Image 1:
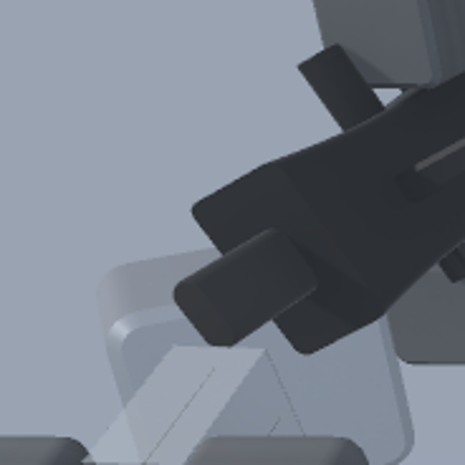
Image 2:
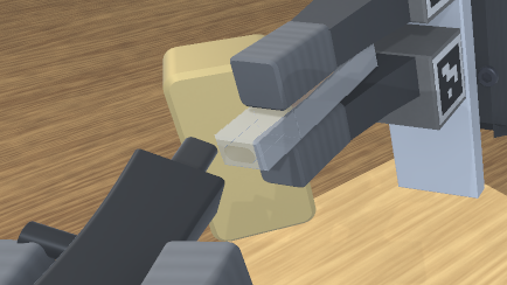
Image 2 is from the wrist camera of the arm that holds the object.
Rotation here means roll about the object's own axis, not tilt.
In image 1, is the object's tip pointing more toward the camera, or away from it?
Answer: Toward
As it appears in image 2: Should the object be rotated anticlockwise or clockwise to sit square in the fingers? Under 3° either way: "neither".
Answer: Anticlockwise
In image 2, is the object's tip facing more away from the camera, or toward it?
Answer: Away
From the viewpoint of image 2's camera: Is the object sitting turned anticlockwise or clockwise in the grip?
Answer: Clockwise
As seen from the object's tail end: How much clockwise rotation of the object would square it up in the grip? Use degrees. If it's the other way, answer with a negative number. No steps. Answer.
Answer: -26
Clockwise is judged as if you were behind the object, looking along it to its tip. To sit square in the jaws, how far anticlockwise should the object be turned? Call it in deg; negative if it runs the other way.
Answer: +26
